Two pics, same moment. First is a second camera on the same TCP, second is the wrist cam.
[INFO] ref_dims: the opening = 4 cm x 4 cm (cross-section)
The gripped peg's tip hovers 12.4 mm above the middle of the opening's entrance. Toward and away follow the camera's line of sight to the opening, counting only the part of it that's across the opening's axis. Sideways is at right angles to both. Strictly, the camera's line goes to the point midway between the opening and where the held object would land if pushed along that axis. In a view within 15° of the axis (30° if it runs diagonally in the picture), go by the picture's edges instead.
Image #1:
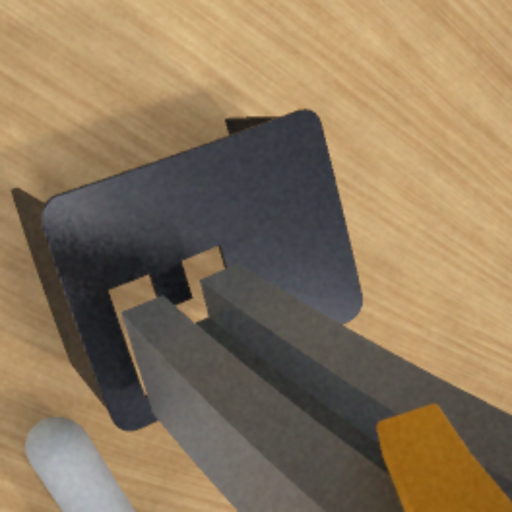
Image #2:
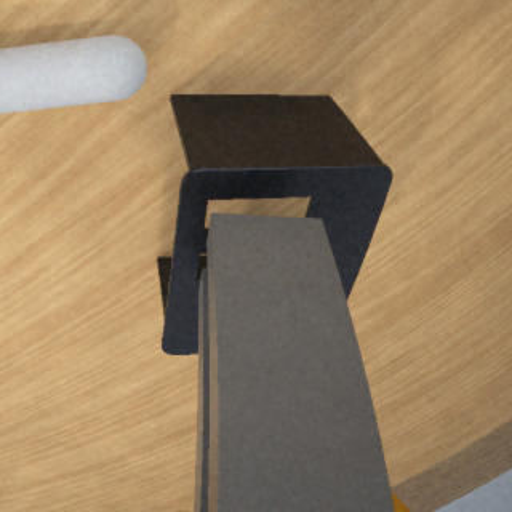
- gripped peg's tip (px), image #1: [195, 340]
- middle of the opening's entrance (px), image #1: [183, 322]
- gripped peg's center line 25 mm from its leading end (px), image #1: [236, 377]

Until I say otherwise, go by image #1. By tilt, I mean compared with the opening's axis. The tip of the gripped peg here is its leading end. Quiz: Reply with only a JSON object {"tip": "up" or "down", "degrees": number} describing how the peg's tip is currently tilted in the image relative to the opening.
{"tip": "up", "degrees": 7.8}

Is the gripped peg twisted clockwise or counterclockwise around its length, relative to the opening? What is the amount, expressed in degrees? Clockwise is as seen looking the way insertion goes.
0.0 degrees

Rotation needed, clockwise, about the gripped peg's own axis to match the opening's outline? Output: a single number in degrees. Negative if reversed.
0.0
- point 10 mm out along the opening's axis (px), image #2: [259, 258]

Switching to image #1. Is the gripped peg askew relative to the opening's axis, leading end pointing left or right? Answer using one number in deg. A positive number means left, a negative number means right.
1.5
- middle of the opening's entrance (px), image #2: [253, 240]
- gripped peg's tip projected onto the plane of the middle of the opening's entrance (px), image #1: [178, 329]
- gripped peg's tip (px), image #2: [257, 258]
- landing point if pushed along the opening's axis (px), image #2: [250, 236]
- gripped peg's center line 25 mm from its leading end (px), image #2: [264, 309]

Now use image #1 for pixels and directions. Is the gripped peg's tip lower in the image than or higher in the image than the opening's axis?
lower
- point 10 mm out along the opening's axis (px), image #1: [197, 331]

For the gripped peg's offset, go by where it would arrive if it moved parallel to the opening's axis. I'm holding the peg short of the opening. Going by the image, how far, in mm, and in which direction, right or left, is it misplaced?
1.8 mm, left

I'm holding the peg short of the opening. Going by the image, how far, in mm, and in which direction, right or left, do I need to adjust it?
1.8 mm, right

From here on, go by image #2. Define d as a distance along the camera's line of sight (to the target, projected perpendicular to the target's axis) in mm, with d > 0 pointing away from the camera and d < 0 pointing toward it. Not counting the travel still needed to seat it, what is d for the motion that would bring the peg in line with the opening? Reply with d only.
2.8
